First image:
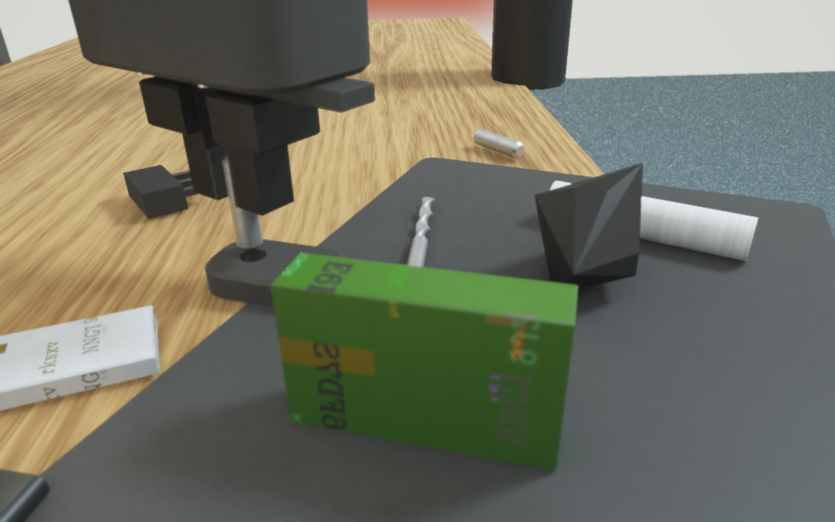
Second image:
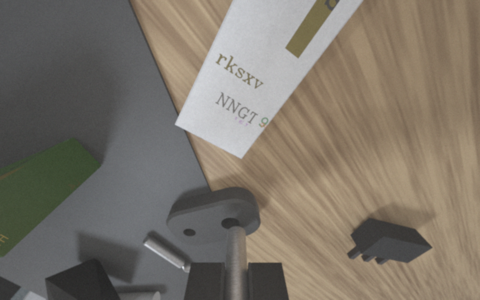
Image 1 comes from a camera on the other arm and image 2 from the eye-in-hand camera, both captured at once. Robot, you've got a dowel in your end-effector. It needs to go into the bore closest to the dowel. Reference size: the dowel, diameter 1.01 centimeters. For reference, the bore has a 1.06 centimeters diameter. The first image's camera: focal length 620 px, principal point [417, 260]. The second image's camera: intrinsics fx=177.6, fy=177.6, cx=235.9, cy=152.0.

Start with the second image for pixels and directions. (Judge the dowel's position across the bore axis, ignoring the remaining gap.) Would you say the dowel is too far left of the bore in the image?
No
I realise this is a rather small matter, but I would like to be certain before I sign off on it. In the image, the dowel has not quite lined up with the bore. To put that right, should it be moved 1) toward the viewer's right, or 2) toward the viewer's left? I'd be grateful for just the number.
2
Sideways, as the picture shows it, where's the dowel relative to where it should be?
Too far right
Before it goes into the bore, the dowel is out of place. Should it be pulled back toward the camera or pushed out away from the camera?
Pulled back
